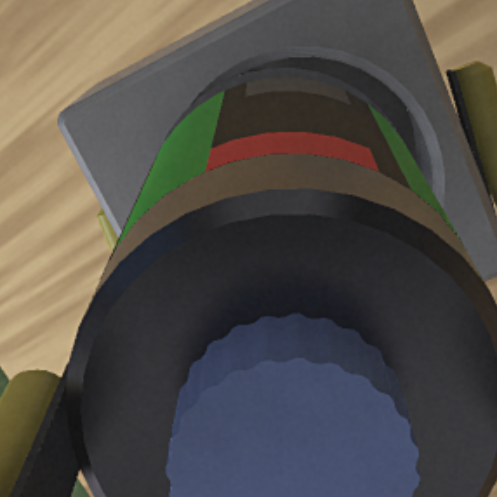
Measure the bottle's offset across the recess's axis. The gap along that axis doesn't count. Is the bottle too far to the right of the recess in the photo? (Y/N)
N
